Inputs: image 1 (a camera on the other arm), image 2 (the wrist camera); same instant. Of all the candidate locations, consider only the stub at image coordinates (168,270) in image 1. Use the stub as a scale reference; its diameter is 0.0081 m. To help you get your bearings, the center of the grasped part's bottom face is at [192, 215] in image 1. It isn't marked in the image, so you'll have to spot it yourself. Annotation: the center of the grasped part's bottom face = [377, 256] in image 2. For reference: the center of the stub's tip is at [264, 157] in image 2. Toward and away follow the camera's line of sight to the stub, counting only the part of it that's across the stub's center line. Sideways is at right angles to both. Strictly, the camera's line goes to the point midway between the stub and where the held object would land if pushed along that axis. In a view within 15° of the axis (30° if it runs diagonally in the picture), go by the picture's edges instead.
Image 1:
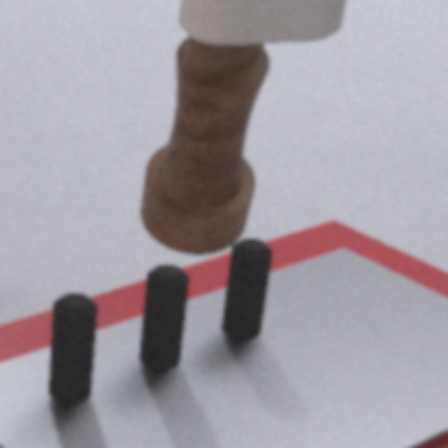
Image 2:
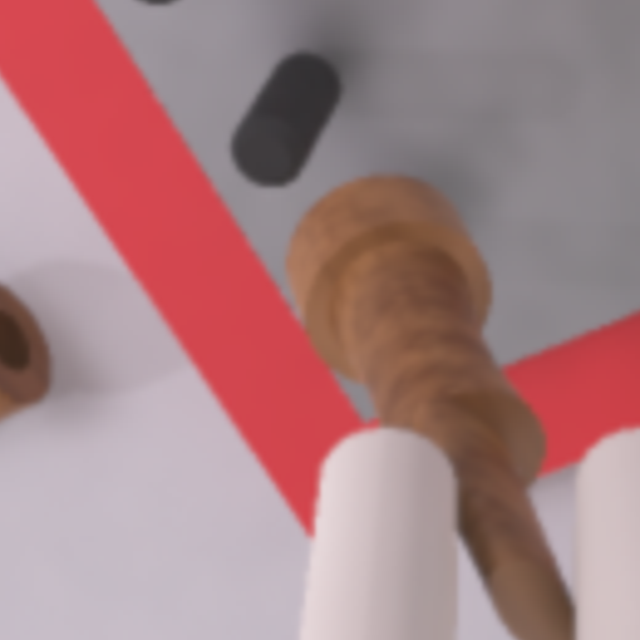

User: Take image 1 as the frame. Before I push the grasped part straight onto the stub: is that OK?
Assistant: Not yet. Tilt the grasped part's tail end 2.7 degrees to the left and 23.8 degrees away from the viewer, pivoting on its leading end. Shift the grasped part 3 mm to the left and 15 mm away from the viewer. Then slide it straight on.
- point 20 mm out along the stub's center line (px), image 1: [179, 171]
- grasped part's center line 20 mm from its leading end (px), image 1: [209, 129]
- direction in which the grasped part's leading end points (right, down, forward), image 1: [0.01, 0.63, 0.78]
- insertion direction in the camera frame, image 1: [-0.02, 0.89, 0.45]
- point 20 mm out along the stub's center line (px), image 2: [215, 242]
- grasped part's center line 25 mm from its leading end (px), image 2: [441, 398]
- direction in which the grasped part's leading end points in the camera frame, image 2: [-0.27, -0.59, 0.76]
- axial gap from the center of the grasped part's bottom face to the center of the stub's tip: 18 mm
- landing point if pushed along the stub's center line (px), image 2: [410, 177]
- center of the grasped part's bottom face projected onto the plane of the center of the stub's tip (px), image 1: [182, 310]
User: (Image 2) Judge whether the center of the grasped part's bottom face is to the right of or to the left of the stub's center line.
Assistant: right
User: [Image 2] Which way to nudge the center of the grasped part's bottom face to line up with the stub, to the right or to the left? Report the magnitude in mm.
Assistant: 14 mm left
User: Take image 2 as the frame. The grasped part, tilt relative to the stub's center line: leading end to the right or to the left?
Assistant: left
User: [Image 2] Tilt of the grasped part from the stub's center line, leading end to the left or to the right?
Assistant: left
